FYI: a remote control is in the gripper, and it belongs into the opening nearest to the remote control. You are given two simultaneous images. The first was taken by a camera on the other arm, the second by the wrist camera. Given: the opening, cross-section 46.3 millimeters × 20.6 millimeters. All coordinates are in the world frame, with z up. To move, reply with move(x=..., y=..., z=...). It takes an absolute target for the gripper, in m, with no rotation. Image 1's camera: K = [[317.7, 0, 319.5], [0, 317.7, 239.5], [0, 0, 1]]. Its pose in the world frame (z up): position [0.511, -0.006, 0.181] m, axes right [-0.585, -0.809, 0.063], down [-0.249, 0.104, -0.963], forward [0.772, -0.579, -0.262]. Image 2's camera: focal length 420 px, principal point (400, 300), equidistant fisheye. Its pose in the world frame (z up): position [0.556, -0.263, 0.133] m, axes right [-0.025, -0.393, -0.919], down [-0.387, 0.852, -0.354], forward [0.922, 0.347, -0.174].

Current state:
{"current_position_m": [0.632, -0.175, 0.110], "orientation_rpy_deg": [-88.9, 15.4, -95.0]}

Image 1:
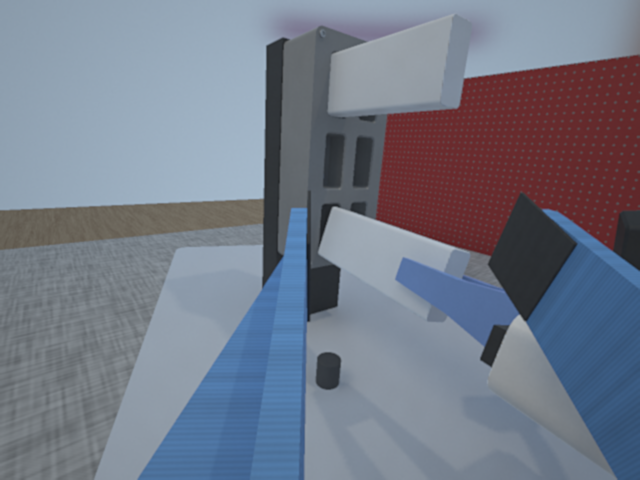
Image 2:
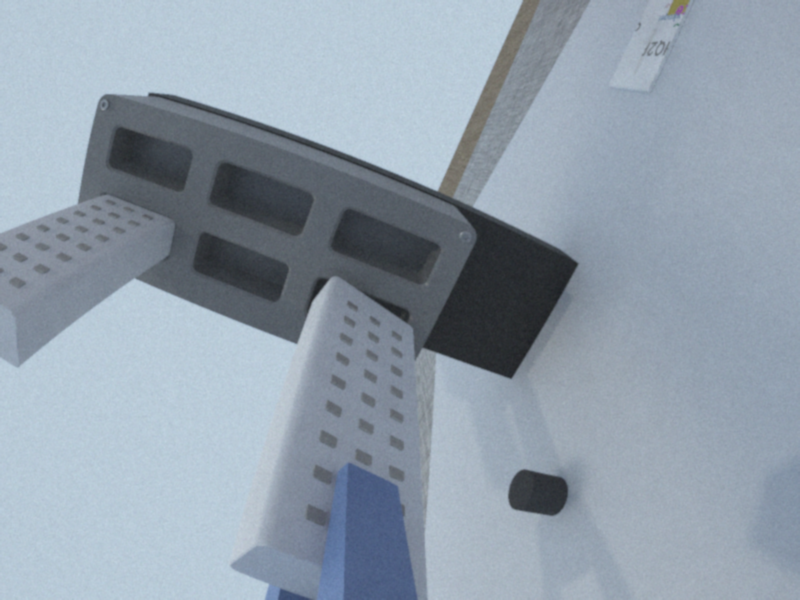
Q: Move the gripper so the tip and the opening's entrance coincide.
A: move(x=0.636, y=-0.174, z=0.112)
